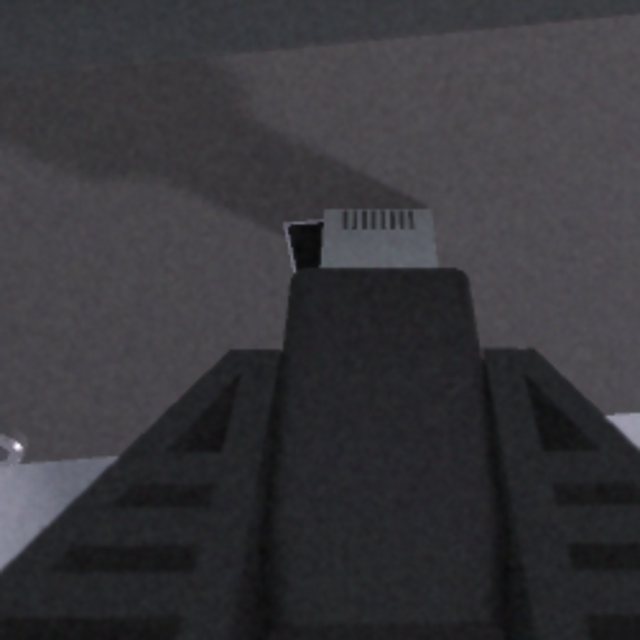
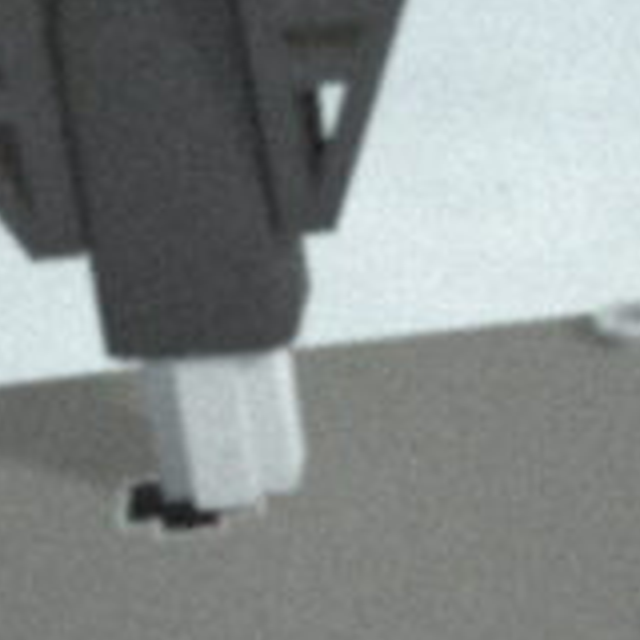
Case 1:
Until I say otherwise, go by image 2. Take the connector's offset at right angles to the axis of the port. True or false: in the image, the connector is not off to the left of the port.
True
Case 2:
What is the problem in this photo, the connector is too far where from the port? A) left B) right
B
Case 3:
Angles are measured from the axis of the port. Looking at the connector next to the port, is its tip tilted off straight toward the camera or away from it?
Its tip is tilted off toward the camera.
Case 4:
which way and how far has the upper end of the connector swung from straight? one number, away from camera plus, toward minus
+4.2°
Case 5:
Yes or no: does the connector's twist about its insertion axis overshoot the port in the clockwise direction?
Yes
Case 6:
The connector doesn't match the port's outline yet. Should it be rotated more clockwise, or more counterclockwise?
It should be rotated more counterclockwise.
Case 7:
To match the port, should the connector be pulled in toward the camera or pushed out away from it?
Pulled in
